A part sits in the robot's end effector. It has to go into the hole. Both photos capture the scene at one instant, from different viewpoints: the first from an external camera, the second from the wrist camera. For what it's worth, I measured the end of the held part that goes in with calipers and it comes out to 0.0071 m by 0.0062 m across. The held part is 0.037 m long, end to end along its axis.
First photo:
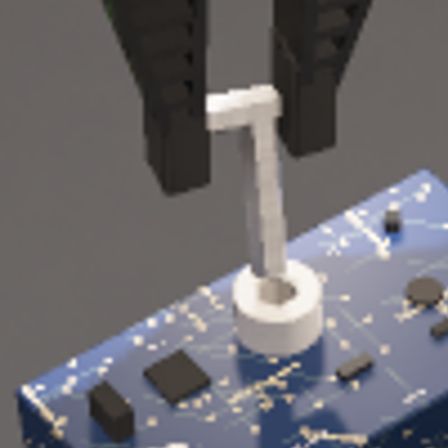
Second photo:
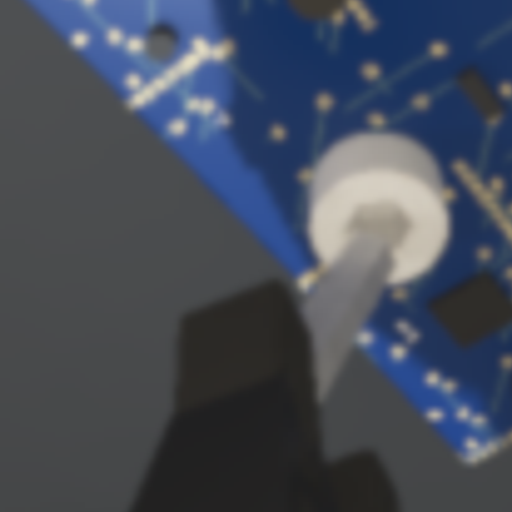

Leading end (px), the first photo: [269, 273]
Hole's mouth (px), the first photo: [276, 289]
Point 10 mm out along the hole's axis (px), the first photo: [274, 251]
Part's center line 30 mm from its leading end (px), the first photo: [257, 123]
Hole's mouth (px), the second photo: [379, 231]
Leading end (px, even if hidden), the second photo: [370, 253]
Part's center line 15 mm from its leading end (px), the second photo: [325, 330]
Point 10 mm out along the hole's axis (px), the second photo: [383, 280]
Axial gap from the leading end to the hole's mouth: 2.9 mm
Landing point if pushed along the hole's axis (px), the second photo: [369, 239]
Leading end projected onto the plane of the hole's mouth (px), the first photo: [270, 284]

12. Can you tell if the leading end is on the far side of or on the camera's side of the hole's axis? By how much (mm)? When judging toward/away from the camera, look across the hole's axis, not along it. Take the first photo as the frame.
Far side, 1.3 mm

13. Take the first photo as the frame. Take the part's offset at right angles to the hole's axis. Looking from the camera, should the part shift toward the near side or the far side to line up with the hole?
Near side

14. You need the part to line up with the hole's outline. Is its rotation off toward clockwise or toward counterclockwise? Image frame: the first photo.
It's off toward clockwise.

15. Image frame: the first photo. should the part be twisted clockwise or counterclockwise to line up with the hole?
counterclockwise

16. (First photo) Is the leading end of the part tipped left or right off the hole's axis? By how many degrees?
Right, 1°

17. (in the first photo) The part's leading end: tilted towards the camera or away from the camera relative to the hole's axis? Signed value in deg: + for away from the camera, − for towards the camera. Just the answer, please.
-21

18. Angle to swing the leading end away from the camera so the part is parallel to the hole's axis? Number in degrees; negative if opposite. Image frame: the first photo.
21
